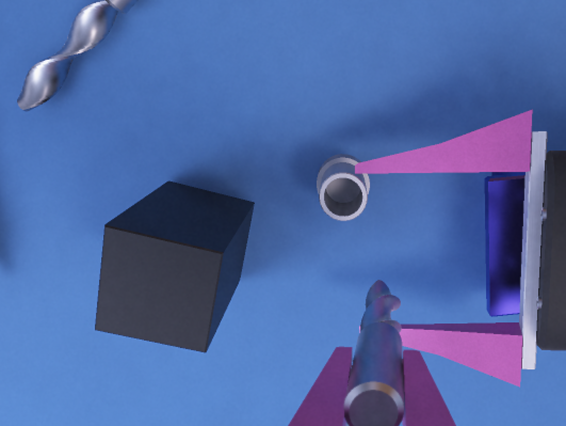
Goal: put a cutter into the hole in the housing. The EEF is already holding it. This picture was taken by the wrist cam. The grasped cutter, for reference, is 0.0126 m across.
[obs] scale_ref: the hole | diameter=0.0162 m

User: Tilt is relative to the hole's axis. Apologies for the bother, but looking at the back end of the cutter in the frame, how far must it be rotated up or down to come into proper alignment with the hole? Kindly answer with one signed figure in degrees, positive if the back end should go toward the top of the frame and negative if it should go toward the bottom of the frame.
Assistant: -8°

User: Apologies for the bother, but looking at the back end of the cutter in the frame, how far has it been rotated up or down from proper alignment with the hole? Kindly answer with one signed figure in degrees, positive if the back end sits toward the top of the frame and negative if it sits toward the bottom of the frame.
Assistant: +8°

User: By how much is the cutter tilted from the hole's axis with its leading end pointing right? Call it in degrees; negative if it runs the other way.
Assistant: +5

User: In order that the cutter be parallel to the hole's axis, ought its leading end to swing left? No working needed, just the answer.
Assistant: Yes

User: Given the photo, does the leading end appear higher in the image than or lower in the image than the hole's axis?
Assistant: Lower

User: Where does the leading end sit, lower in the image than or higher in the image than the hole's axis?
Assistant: Lower
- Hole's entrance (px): x=343, y=197
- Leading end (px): x=383, y=295
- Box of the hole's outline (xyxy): [323, 177, 362, 216]
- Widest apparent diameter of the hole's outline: 39 px
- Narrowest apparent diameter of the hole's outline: 38 px
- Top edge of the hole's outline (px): x=342, y=177
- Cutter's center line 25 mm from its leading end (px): x=382, y=312
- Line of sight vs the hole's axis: 12°
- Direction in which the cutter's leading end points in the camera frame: [0.02, -0.27, 0.96]

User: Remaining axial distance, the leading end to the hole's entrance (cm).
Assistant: Hard to tell from nearly end-on: about 2.60 to 5.30 cm. A side view would settle it.
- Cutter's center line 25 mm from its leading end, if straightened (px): x=388, y=321
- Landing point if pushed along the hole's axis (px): x=377, y=261
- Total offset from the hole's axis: 3.17 cm
